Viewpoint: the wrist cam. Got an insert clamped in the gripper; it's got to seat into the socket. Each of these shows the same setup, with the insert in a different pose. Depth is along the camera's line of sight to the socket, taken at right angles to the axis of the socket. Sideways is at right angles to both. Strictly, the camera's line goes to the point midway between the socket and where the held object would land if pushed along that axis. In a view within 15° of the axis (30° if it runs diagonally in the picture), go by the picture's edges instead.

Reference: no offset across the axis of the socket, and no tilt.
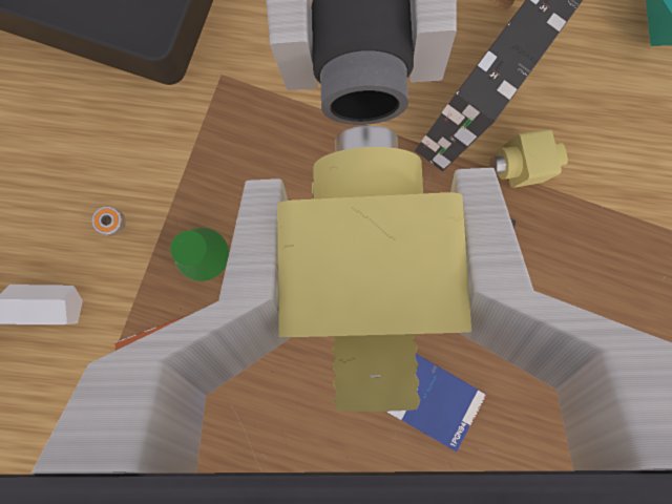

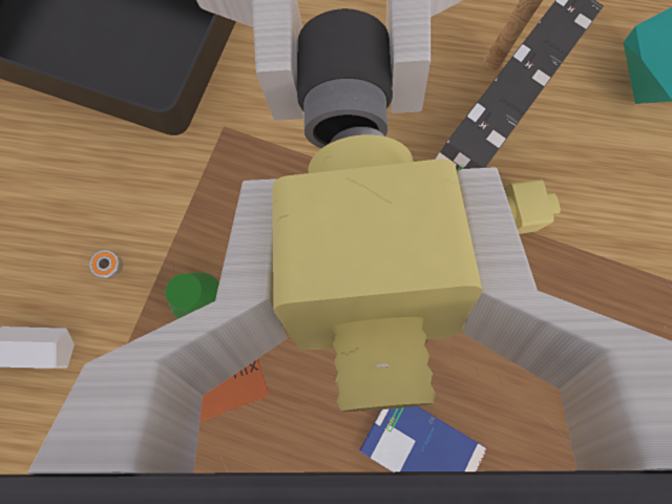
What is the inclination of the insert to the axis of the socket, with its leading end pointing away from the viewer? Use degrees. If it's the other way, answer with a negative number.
11
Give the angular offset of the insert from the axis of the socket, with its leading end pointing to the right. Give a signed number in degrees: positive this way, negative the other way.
-3
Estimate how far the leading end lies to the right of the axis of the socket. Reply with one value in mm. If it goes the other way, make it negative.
2.5
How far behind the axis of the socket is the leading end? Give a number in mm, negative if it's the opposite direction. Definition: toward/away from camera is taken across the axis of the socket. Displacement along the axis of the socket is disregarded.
-0.1
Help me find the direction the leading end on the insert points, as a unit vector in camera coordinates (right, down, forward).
[-0.07, -0.90, 0.43]

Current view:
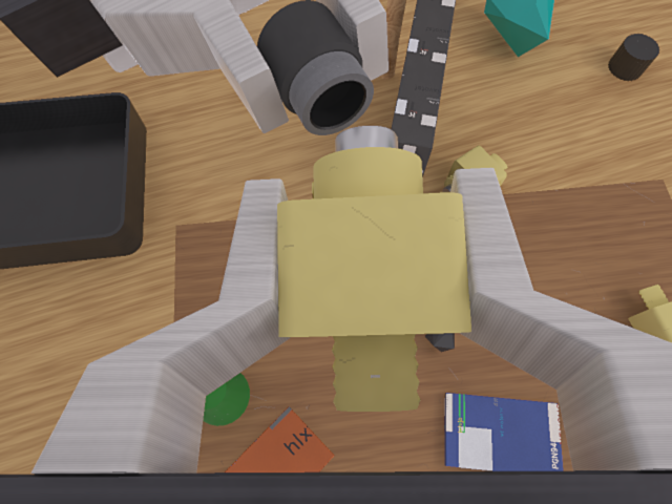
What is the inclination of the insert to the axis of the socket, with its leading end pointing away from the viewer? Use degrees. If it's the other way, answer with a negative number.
-7
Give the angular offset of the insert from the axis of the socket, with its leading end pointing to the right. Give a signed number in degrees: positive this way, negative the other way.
28
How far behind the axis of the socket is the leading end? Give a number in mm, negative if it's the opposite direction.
-4.9
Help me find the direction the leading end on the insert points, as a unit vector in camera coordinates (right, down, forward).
[-0.03, -0.99, 0.14]

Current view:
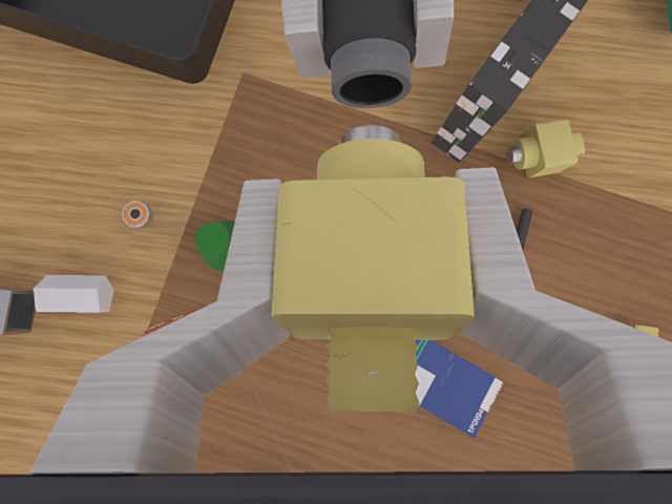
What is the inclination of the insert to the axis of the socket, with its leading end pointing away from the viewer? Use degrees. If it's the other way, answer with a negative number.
10
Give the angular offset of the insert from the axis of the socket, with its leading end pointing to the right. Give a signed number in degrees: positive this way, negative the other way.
2
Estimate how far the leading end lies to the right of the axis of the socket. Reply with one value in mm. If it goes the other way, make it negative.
-0.7
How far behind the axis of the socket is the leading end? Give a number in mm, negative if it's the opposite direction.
-5.7
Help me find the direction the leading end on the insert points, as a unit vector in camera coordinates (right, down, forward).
[0.02, -0.95, 0.31]

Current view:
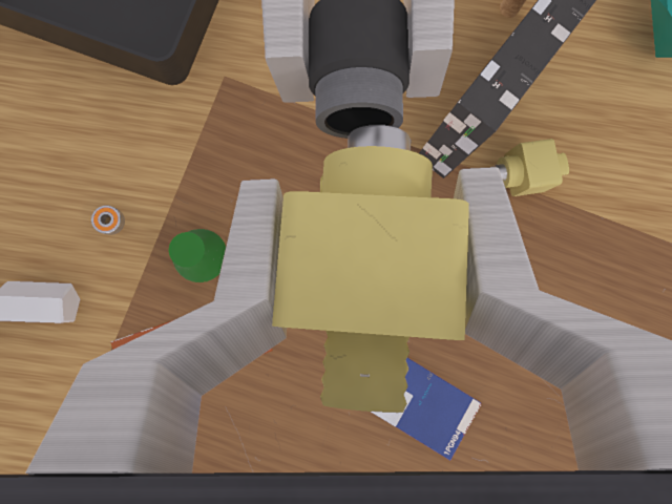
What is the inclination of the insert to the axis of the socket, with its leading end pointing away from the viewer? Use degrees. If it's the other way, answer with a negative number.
0
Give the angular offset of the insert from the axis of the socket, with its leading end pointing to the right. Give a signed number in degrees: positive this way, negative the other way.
4
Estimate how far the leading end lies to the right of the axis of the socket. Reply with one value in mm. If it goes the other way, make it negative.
4.1
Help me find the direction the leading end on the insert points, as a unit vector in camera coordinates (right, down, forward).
[0.07, -0.99, 0.14]
